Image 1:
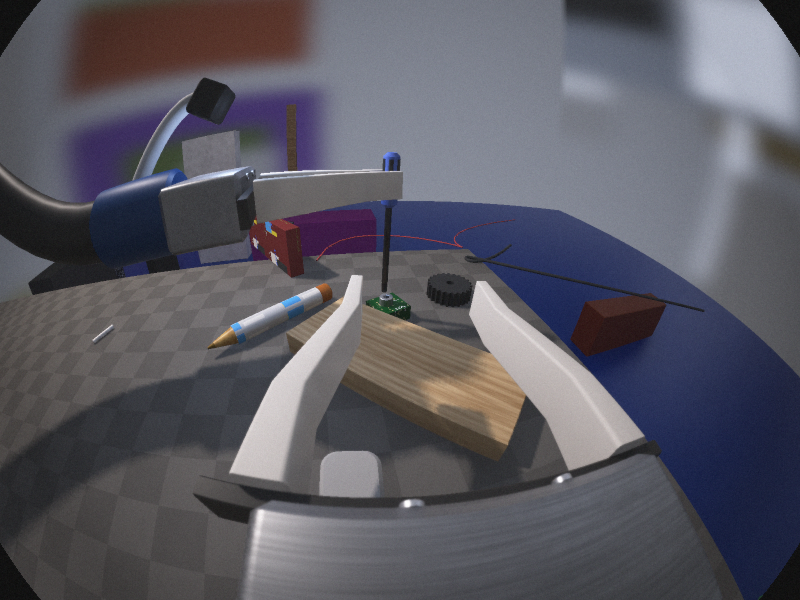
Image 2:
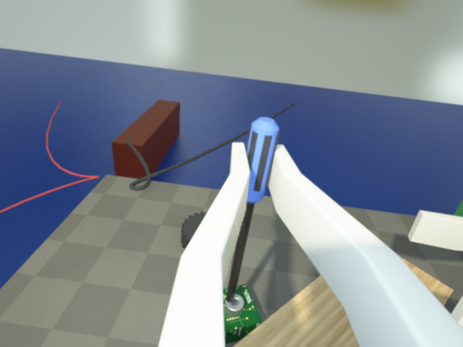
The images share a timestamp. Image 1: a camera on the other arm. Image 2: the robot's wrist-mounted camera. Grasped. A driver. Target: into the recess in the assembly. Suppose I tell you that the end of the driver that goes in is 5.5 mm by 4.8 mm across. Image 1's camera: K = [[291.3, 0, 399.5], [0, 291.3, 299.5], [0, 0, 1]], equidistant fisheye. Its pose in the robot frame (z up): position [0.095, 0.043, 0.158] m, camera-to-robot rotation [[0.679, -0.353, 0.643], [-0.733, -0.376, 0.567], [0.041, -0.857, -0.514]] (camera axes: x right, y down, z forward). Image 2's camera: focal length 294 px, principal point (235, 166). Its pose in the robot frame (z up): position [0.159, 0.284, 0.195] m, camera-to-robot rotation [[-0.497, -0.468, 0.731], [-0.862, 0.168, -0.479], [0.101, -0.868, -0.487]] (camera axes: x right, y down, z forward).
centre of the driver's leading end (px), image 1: (384, 291)
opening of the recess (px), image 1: (386, 296)
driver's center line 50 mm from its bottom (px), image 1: (386, 240)
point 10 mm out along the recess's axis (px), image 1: (386, 286)
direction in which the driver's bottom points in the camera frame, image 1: [-0.07, 0.84, 0.55]
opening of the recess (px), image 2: (234, 301)
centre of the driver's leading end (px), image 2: (229, 299)
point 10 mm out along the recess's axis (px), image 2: (236, 291)
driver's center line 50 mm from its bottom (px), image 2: (241, 242)
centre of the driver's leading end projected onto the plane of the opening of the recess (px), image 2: (229, 302)
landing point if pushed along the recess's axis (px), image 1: (384, 294)
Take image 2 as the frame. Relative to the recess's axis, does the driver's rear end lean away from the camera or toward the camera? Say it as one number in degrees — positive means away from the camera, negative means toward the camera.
1
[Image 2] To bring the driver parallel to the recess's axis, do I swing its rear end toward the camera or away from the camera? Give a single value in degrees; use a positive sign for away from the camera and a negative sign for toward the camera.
-1
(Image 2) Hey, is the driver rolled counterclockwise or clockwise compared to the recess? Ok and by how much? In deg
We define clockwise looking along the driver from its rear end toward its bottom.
Unclear from this view: probably between 39 degrees clockwise and 7 degrees clockwise. A closer look or another angle would help.
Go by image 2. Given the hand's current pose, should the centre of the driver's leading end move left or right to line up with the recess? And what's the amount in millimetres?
right, 3.6 mm
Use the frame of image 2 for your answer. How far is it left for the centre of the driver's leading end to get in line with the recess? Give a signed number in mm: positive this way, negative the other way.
-3.6
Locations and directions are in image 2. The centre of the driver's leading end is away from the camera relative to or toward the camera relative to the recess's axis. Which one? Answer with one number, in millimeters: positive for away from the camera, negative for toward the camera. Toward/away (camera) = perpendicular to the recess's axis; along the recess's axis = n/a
-1.6
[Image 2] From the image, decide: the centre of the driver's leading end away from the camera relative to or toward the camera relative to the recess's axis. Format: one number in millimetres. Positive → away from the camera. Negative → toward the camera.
-1.6
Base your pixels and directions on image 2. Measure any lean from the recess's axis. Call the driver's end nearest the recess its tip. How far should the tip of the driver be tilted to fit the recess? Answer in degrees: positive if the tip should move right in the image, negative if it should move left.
+2°
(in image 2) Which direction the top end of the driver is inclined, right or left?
It is inclined to the right.
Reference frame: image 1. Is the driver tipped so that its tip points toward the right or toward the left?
Its tip points toward the left.
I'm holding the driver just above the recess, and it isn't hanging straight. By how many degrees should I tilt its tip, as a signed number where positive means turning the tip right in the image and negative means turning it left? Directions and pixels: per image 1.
2°
